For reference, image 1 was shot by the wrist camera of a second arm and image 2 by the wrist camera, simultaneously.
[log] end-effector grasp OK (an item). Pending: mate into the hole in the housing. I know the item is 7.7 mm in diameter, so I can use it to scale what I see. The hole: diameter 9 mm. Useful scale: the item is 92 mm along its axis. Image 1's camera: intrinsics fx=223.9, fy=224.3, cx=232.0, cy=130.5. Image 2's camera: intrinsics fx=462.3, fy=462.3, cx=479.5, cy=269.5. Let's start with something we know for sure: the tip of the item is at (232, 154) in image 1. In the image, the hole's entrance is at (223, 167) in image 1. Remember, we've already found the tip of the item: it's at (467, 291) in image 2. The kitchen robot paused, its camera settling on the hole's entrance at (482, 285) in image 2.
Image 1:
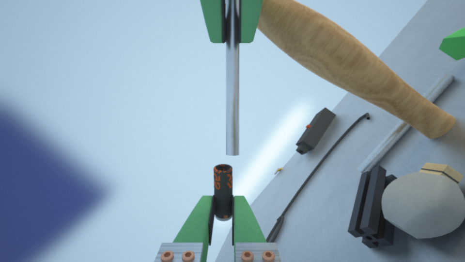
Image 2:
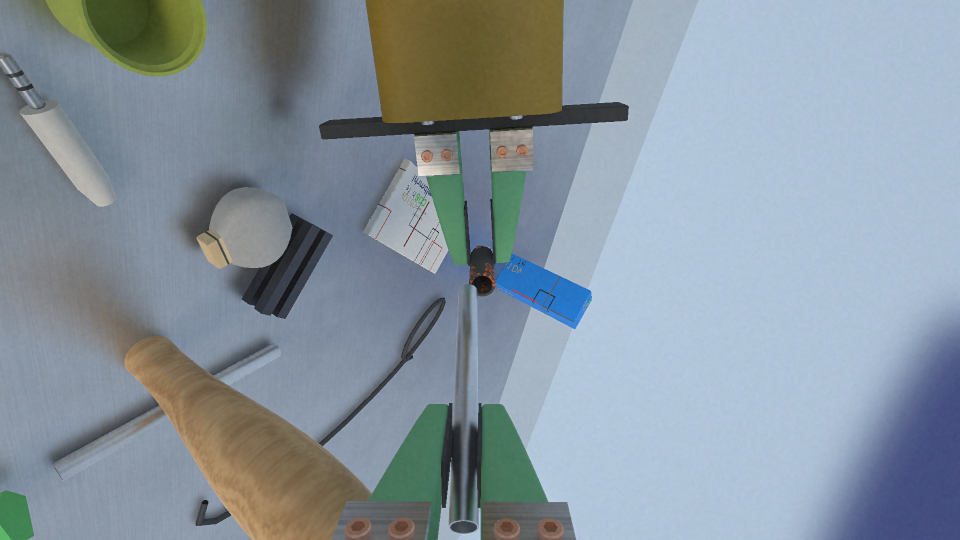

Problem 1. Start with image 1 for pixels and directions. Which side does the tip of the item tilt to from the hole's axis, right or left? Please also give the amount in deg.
left, 1 degree
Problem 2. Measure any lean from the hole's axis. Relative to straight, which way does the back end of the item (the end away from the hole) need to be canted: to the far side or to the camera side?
Camera side
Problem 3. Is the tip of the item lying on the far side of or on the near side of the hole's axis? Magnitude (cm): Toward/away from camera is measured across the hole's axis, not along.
near side, 0.20 cm
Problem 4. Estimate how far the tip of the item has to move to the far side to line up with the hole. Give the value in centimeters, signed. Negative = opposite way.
+0.20
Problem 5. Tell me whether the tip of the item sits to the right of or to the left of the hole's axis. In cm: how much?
right, 0.58 cm
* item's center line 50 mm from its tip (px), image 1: (232, 67)
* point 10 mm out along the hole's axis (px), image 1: (222, 151)
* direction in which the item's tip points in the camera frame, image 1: [0.00, 1.00, 0.04]
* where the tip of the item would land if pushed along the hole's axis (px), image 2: (468, 282)
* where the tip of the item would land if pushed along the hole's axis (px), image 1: (232, 168)
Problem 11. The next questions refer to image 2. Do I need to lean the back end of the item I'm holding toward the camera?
Yes.
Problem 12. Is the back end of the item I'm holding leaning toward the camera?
No.
